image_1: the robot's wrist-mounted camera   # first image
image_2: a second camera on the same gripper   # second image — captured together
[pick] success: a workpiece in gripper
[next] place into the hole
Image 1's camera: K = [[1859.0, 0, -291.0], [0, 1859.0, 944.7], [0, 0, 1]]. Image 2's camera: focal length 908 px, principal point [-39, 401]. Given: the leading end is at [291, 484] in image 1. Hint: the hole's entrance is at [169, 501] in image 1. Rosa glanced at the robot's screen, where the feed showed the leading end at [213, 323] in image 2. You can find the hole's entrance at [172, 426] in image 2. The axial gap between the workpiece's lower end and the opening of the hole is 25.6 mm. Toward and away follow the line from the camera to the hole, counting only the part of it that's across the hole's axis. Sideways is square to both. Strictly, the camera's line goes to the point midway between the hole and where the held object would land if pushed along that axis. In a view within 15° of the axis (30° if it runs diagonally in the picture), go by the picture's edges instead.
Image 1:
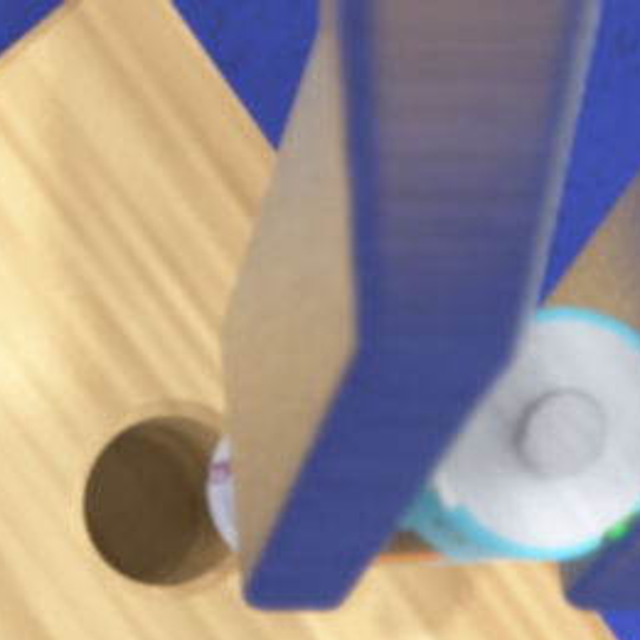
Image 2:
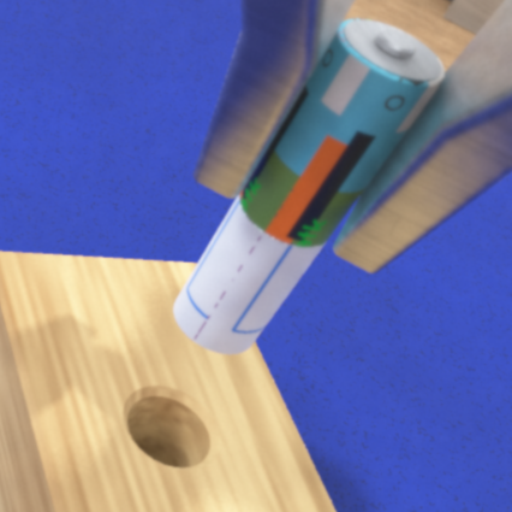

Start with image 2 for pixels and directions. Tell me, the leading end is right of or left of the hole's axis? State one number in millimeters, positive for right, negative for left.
-4.0

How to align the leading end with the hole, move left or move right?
Right

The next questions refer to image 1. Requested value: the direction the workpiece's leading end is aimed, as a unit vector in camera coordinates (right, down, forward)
[0.00, -0.19, 0.98]

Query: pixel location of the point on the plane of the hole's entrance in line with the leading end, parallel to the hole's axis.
[211, 499]

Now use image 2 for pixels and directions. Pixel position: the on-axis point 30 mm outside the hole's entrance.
[248, 316]

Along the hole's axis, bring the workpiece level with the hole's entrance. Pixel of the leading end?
[152, 416]

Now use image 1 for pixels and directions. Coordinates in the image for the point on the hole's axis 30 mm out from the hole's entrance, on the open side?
[258, 483]

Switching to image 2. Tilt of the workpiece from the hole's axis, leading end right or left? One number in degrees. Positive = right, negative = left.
0.0

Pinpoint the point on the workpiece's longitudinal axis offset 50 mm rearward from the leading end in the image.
[392, 48]
